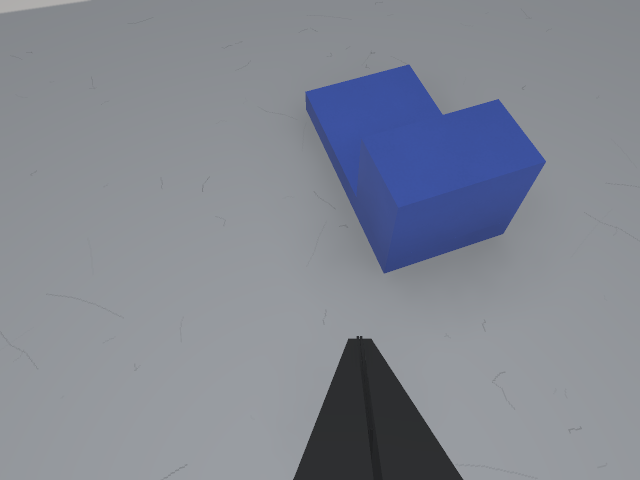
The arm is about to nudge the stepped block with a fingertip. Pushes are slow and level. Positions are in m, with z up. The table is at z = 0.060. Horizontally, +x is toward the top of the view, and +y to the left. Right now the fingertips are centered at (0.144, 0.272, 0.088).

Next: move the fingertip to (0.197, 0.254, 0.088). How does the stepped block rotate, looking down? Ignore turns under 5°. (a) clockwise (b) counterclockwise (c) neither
c

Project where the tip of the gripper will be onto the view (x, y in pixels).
(401, 216)

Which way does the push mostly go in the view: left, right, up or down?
up

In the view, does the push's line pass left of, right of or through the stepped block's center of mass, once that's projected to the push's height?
Through it
